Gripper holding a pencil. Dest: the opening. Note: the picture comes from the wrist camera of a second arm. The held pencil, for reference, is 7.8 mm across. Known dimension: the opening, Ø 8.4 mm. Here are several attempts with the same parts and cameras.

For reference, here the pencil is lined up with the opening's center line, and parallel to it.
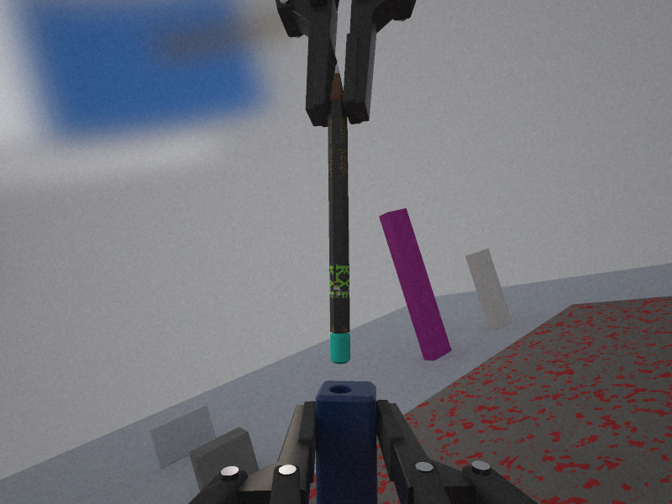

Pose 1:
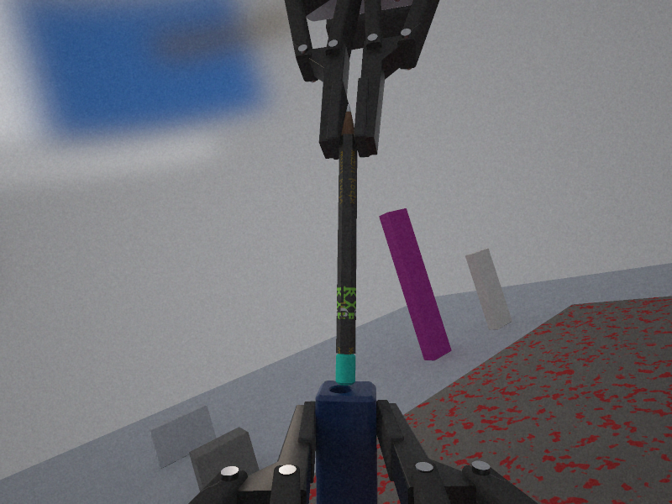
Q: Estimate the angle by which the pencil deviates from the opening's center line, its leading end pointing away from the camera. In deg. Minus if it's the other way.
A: -7
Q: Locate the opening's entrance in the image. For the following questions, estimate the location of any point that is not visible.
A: (340, 389)
